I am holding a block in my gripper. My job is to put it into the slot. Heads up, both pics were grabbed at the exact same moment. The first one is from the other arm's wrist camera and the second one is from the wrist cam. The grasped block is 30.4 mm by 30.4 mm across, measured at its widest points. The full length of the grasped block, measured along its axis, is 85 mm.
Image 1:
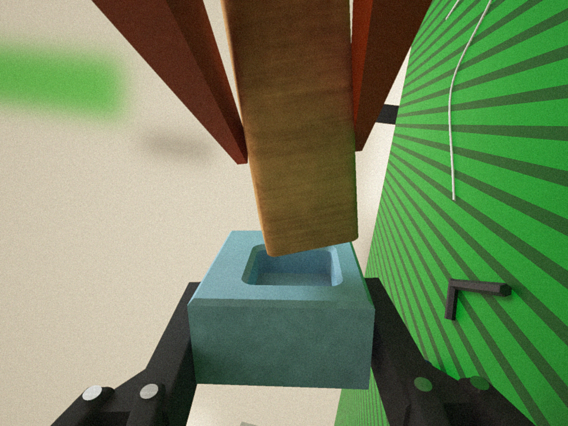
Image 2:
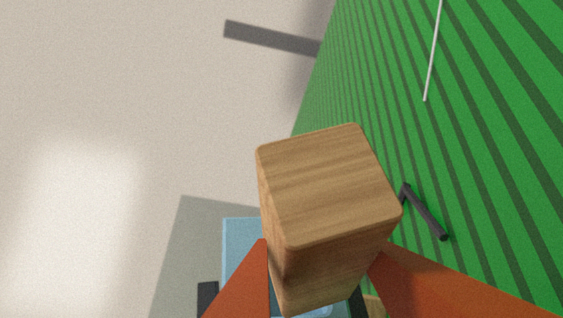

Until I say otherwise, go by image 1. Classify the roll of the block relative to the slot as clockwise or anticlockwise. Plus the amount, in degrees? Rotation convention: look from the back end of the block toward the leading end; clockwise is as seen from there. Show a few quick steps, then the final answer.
Across its leading end, its midline runs from (265, 236) to (343, 221)
Matched to the slot, that would run from (264, 232) to (345, 225)
So it's rolled about 13° anticlockwise
=> 13° anticlockwise
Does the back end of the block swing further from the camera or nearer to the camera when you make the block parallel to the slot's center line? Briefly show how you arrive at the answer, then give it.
If it were straight, the block would be seen about 70° from end-on
It's seen about 62° from end-on
Its back end leans 70 - 62 = 8° nearer to the camera, so its leading end points further from the camera
=> further
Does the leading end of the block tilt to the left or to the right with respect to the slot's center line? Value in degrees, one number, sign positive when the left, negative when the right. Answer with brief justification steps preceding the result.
Leading end at (304, 228)
50 mm back along its center line: (287, 80)
If it were straight, that would be at (305, 79)
The difference has a component of 17.4 px to the left
At about 3.28 px/mm, that's 17.4 / 3.28 = 5.3 mm
Its back end leans asin(5.3 / 50) = 6° that way, so its leading end points to the right
=> -6
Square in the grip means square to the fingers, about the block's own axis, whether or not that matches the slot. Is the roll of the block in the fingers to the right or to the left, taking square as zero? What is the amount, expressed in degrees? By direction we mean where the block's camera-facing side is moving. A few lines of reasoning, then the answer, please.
Across its leading end, its midline runs from (265, 236) to (343, 221)
Square in the fingers, that would run from (264, 232) to (345, 225)
So it's rolled about 13° to the right
=> 13° right
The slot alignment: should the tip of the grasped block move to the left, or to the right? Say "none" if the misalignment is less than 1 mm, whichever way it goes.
left
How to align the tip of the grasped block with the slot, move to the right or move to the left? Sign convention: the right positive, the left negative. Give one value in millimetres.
-4.4
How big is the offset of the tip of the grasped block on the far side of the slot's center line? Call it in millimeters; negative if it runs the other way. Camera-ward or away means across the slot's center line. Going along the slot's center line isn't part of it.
-3.9
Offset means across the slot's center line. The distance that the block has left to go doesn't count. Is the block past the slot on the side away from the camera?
No
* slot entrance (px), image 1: (292, 262)
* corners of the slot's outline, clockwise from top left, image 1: (257, 245), (331, 246), (338, 283), (245, 282)
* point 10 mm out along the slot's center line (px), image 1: (292, 238)
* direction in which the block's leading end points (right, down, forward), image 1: [0.13, 0.90, 0.43]
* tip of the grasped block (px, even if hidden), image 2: (306, 273)
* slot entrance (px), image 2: (291, 280)
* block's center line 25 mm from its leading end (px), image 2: (310, 255)
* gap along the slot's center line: 15.1 mm
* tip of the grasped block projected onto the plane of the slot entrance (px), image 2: (301, 287)
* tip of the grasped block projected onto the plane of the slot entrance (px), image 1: (304, 266)
